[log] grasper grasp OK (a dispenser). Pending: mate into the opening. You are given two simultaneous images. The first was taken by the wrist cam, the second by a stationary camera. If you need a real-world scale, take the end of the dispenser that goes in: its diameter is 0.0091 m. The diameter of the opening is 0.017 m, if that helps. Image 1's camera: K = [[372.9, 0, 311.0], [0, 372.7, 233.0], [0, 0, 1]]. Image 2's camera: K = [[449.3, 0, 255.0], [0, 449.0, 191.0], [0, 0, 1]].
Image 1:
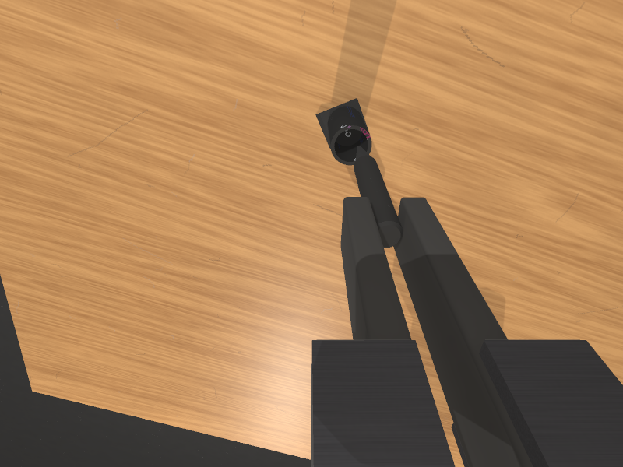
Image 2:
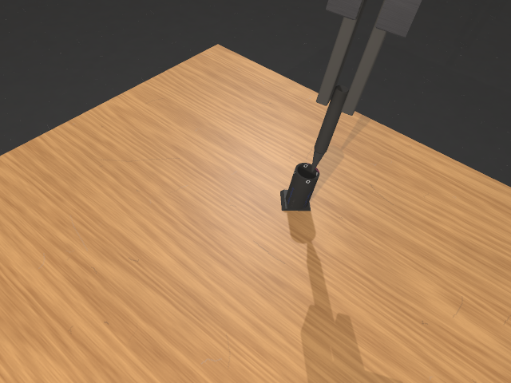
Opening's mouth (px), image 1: (351, 145)
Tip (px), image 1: (359, 147)
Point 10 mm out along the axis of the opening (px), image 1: (353, 153)
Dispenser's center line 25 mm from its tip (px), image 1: (365, 167)
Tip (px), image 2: (312, 171)
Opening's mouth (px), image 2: (307, 171)
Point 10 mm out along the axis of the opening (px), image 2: (310, 162)
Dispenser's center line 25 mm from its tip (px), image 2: (320, 148)
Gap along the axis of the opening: 2 mm
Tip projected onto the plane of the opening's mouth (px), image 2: (311, 173)
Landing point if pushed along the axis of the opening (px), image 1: (358, 145)
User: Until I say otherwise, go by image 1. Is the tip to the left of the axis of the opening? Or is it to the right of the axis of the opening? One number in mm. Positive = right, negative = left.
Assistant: 4
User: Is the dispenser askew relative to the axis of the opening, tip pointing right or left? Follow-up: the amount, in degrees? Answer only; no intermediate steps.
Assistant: 0 deg
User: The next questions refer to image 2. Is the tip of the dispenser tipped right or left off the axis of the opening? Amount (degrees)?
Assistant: 0 deg
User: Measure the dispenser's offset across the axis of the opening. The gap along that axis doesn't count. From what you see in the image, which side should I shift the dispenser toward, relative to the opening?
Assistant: The left
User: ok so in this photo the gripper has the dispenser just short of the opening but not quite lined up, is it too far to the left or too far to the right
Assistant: too far to the right
